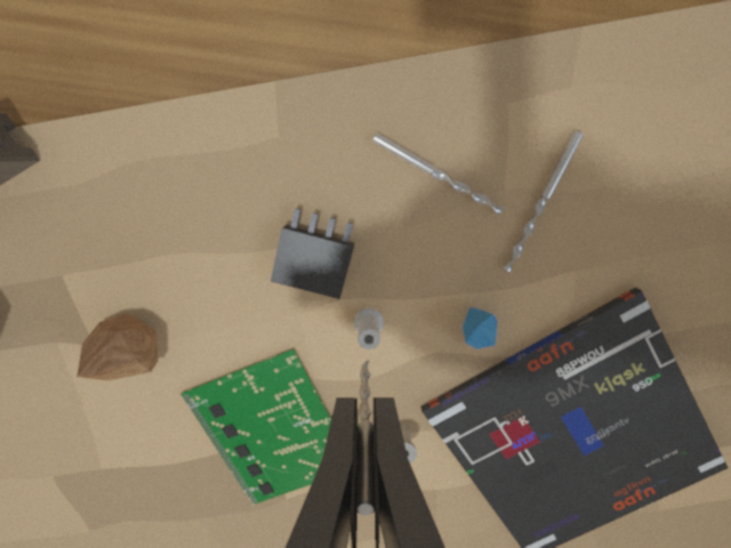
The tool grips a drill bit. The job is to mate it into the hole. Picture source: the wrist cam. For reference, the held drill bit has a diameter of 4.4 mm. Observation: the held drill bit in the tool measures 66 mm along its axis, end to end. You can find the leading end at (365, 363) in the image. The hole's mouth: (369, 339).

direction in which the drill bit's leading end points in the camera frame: [0.00, -0.29, 0.96]
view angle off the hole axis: 26 deg
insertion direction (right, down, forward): [0.00, -0.29, 0.96]
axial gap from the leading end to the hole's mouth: 22.5 mm
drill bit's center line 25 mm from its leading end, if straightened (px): (365, 402)
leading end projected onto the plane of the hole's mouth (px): (365, 338)
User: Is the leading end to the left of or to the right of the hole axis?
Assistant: left
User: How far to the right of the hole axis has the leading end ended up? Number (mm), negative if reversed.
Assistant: -1.5
